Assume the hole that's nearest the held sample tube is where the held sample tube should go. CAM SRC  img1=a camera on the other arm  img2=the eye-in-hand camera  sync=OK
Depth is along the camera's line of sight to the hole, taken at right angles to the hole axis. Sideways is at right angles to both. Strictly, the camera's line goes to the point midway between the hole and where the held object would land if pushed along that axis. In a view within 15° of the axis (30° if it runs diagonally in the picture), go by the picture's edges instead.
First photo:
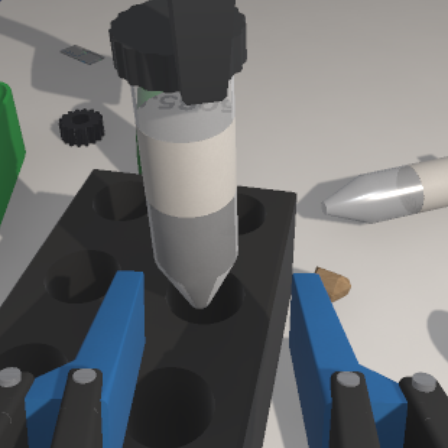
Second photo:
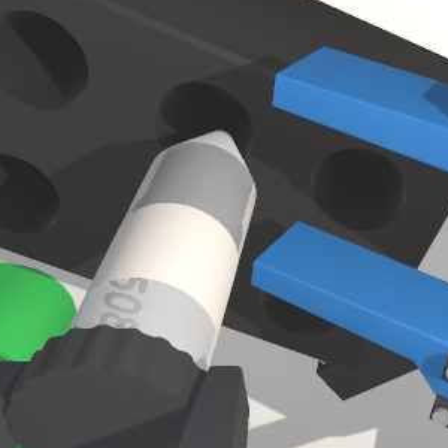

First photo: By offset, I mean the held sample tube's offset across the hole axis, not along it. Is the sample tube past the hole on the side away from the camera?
No
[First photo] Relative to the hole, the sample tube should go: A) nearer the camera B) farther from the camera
B
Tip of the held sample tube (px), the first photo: (200, 301)
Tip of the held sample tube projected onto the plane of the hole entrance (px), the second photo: (222, 137)
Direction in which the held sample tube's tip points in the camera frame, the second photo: [0.00, -0.60, 0.80]
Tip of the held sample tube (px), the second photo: (220, 141)
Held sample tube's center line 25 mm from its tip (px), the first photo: (195, 247)
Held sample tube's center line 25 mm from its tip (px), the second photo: (200, 192)
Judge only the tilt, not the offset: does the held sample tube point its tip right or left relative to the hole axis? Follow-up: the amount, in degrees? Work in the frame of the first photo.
Right, 1°
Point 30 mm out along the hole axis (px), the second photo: (171, 187)
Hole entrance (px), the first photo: (205, 294)
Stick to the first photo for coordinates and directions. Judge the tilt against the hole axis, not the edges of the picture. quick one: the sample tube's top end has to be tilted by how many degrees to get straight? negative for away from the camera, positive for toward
-3°
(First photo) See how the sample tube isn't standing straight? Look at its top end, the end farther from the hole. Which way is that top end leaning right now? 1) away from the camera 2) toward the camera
2
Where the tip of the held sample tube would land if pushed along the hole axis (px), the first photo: (200, 305)
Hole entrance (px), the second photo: (203, 129)
